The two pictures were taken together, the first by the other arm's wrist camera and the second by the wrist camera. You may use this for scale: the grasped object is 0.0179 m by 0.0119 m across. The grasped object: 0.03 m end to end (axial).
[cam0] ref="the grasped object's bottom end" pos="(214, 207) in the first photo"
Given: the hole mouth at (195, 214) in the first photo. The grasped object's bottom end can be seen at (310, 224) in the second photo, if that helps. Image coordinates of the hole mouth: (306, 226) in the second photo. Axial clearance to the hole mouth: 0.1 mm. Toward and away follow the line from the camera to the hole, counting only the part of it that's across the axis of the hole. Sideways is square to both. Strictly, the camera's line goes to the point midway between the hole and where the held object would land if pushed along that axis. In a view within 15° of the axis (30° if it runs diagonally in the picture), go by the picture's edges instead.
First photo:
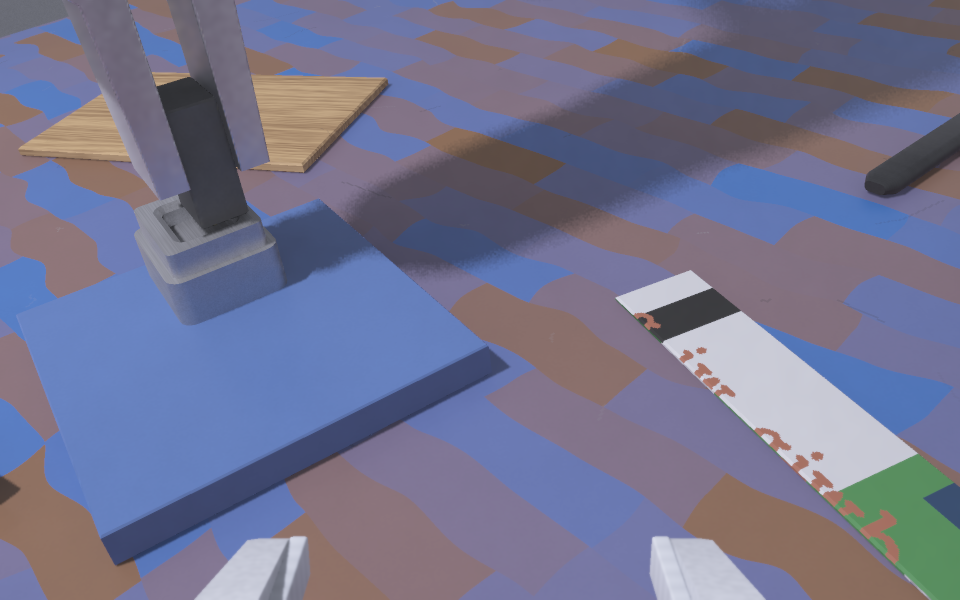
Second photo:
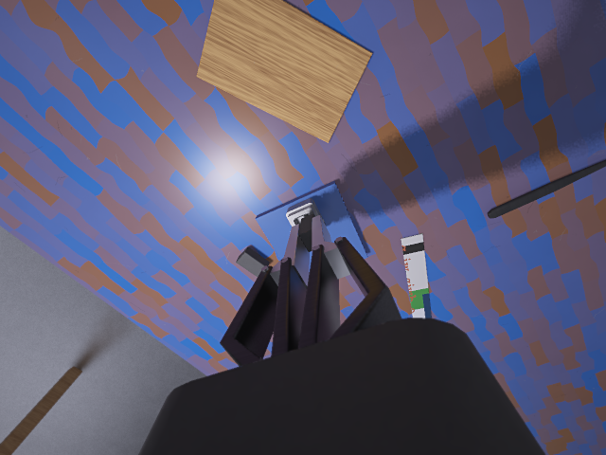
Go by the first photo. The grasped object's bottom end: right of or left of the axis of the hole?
Right
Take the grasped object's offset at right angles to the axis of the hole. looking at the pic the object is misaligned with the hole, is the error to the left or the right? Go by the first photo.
to the right
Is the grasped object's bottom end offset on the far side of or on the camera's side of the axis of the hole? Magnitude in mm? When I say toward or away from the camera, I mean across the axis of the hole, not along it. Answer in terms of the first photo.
0.6 mm to the far side
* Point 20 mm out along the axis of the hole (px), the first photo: (170, 139)
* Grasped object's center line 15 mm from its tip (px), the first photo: (196, 152)
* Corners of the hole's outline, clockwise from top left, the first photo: (158, 209), (208, 191), (234, 220), (181, 240)
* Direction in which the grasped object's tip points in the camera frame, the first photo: [0.10, 0.81, 0.58]
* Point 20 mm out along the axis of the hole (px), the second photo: (305, 237)
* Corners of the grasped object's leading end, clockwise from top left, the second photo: (301, 218), (312, 214), (320, 229), (309, 234)
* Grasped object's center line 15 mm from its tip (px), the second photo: (310, 232)
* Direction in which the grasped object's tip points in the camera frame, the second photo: [0.03, -0.44, 0.90]
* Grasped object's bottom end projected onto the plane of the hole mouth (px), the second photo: (310, 224)
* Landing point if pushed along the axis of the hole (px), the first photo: (214, 208)
